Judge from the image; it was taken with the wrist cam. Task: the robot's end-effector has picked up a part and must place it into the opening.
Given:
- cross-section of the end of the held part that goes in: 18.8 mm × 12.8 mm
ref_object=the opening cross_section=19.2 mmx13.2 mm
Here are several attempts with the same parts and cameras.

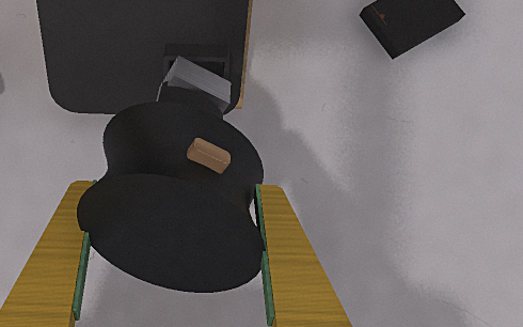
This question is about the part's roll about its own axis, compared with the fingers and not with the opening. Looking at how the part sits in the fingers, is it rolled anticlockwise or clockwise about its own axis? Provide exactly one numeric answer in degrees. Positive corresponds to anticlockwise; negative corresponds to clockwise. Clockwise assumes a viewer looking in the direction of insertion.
-26.8
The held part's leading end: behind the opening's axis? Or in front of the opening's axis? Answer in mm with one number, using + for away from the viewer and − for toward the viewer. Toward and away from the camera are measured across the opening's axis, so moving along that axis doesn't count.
-6.2
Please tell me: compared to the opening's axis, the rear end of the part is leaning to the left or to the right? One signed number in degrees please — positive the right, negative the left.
-3.7
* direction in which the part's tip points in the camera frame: [0.14, -0.58, 0.80]

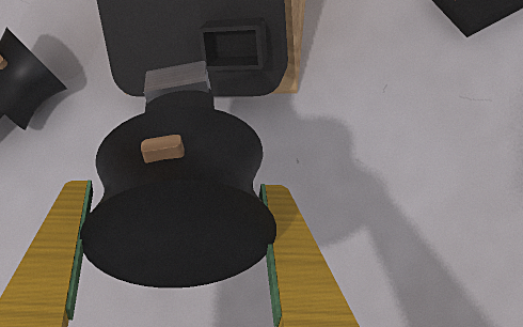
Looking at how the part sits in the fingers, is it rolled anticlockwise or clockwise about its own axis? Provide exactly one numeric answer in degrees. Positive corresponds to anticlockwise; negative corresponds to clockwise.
12.9
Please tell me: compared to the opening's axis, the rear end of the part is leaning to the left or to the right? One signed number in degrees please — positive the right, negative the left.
17.7
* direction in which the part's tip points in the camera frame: [0.04, -0.59, 0.81]

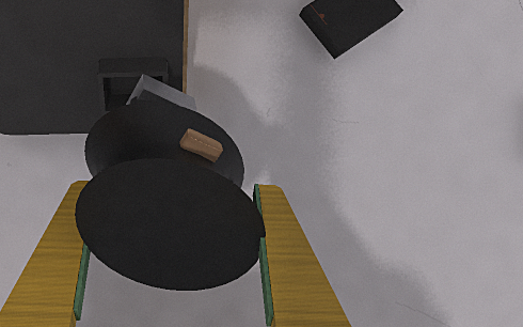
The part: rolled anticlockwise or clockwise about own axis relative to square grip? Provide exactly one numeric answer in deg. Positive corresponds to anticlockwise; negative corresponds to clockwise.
-28.4
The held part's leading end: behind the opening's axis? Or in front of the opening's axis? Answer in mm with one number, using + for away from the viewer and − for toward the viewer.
1.8
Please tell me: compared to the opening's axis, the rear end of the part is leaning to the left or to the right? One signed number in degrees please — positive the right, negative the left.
0.6
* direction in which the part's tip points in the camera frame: [-0.04, -0.47, 0.88]

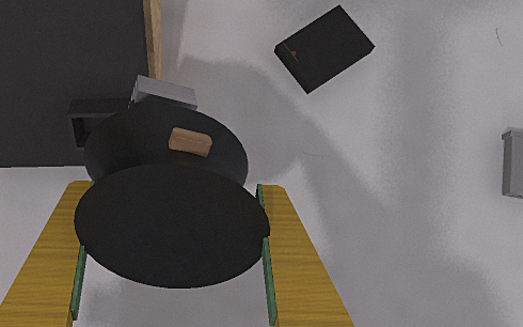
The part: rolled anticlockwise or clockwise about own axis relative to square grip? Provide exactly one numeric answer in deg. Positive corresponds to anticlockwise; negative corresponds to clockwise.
-16.7
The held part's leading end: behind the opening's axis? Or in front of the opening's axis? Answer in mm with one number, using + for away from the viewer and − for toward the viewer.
-21.2
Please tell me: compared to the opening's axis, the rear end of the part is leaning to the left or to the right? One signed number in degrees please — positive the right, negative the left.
3.6
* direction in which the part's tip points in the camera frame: [-0.04, -0.49, 0.87]

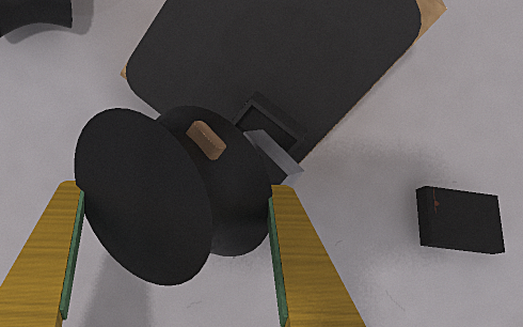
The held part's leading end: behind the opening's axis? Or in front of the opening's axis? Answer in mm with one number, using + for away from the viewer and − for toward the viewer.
1.7
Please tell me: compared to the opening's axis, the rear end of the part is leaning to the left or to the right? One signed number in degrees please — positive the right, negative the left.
-21.9
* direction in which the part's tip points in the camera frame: [0.62, -0.05, 0.78]

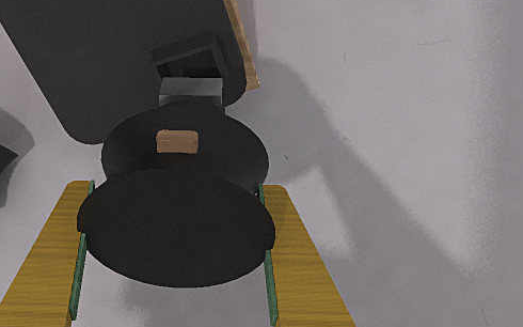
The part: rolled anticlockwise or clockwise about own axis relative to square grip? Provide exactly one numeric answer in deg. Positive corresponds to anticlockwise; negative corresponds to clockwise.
2.2
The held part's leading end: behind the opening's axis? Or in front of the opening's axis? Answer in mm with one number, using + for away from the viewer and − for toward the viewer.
2.5
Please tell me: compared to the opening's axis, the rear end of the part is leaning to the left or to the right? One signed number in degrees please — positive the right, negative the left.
-4.1
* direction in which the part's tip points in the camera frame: [0.12, -0.51, 0.85]

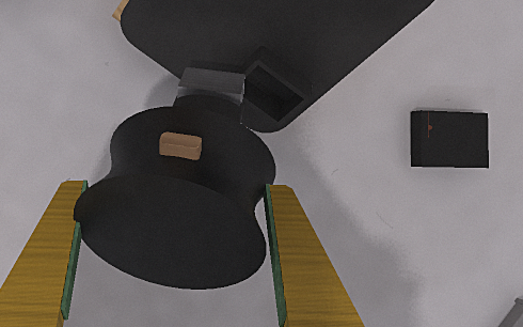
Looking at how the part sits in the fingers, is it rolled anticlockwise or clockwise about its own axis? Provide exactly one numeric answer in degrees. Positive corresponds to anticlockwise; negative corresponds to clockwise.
-0.7
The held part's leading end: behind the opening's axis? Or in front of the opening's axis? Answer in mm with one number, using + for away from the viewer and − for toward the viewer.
-3.3
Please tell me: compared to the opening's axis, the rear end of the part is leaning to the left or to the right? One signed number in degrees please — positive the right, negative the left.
2.0
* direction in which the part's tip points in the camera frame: [0.24, -0.56, 0.80]
